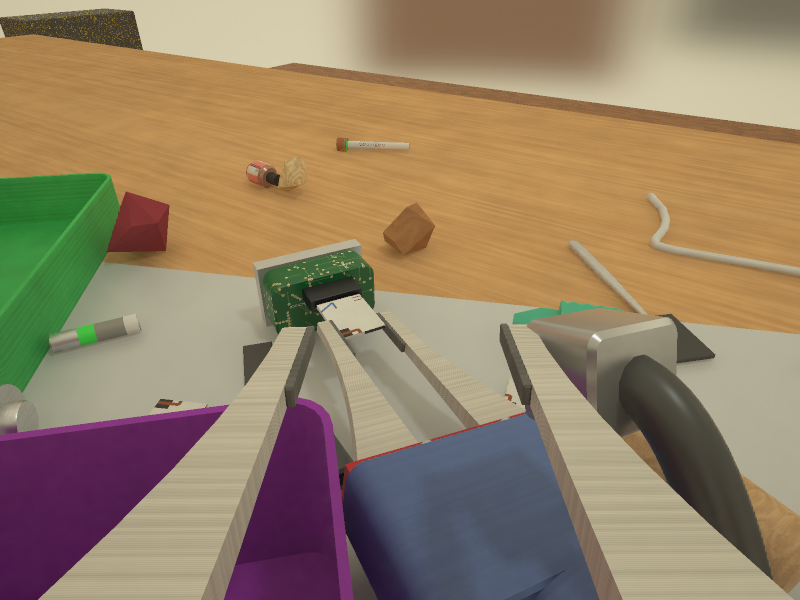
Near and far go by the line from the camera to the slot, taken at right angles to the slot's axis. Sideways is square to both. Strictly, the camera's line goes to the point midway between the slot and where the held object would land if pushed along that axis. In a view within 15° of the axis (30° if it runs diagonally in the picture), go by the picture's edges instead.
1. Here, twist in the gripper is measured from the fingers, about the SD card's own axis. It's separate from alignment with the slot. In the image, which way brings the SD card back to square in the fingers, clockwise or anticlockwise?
clockwise
